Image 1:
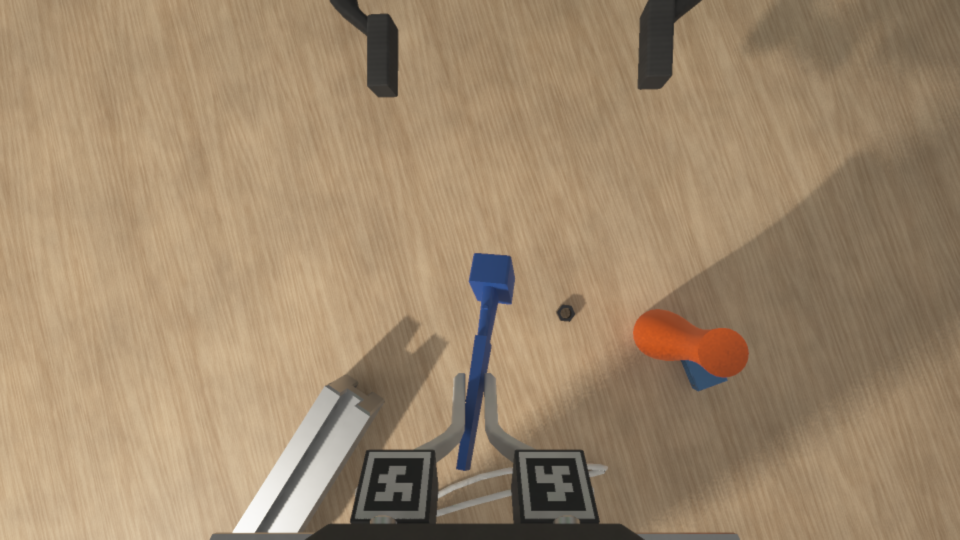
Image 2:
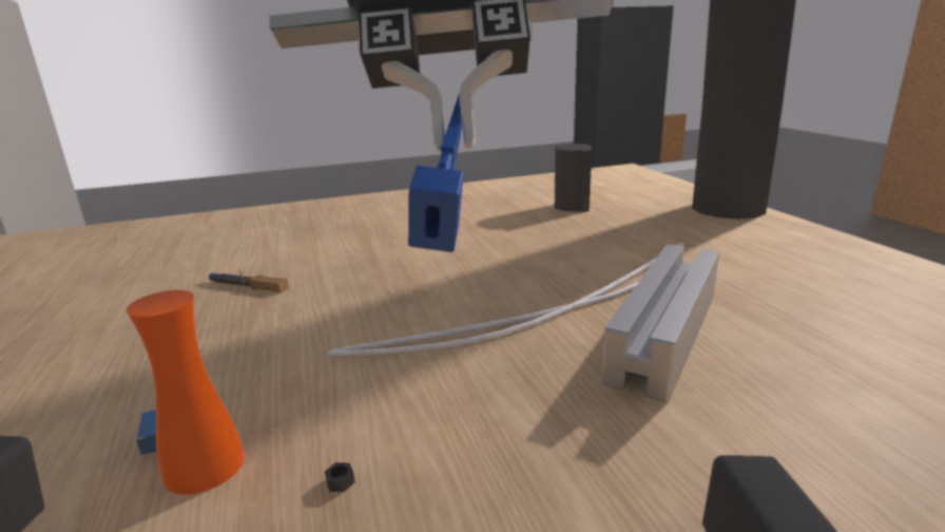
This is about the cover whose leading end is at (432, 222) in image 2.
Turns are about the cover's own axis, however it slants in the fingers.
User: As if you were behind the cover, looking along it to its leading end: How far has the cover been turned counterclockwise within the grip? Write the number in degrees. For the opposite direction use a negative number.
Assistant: 9
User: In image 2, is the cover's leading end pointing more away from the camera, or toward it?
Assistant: Toward
